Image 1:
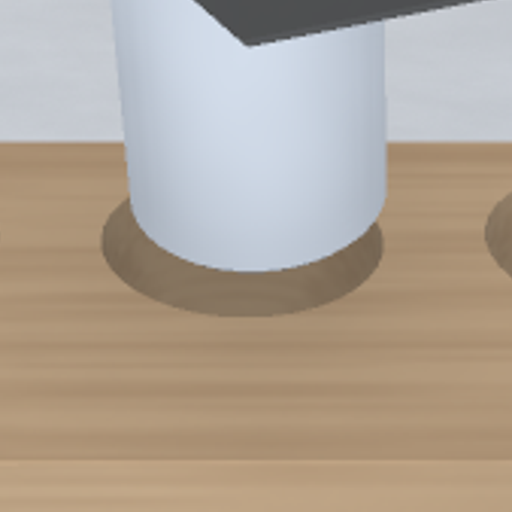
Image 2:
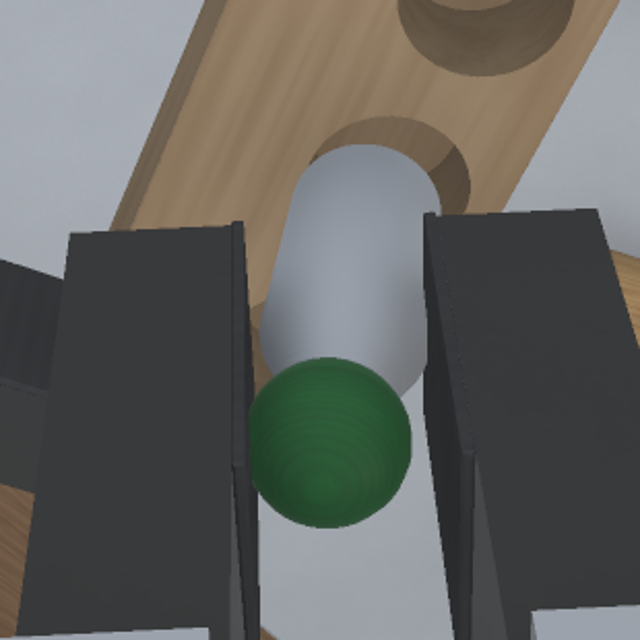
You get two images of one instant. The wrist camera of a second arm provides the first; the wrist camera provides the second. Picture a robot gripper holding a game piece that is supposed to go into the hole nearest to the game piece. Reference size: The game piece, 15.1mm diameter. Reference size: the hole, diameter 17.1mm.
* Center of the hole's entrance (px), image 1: (242, 239)
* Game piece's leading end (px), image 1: (258, 195)
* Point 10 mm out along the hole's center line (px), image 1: (244, 92)
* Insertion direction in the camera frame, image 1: [-0.01, 0.81, 0.59]
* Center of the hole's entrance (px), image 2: (387, 189)
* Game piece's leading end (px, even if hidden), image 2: (366, 211)
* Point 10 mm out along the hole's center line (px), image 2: (390, 242)
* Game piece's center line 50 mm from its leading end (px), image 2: (319, 487)
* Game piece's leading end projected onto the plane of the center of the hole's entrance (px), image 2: (365, 189)
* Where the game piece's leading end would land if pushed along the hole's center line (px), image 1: (257, 258)
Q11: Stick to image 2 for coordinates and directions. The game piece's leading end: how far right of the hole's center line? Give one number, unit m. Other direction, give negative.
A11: -0.0022
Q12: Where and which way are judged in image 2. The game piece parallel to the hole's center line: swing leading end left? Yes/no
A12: Yes
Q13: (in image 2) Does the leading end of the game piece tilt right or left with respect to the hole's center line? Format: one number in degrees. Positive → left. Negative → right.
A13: -5
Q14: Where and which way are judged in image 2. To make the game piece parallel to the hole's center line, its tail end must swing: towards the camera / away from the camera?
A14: Away
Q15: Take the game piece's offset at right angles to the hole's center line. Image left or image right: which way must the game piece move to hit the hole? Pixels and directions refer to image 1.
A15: Image left
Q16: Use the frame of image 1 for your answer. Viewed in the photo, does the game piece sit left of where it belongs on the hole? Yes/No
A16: No
